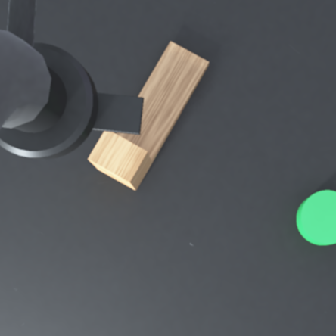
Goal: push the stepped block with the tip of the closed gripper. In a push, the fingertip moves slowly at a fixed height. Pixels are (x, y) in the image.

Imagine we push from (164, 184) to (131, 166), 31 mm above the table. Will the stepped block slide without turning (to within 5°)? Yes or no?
No

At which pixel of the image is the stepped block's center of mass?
(137, 136)

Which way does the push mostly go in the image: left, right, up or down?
left
